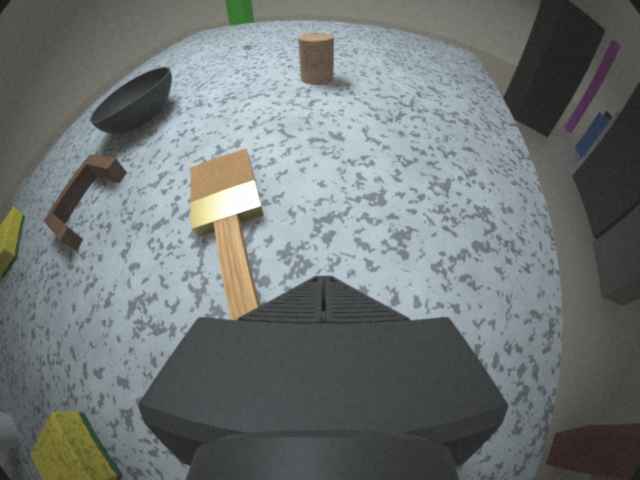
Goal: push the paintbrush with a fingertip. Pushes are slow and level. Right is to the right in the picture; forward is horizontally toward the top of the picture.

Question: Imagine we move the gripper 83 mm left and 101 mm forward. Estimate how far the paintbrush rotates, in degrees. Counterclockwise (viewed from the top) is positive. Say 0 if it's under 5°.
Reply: 33
